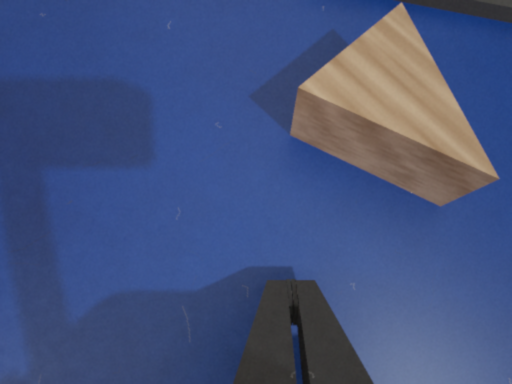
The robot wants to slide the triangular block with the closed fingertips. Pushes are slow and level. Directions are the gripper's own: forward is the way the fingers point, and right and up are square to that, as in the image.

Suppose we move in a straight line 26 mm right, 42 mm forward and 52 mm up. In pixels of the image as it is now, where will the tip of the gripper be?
[348, 125]

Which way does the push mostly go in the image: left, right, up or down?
up

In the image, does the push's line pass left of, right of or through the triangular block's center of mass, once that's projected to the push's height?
Left of it

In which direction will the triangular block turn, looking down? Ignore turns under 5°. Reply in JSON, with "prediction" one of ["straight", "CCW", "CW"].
{"prediction": "CW"}

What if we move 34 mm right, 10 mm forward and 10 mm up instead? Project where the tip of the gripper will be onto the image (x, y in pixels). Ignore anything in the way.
[376, 251]

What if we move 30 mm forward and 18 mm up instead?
[287, 210]
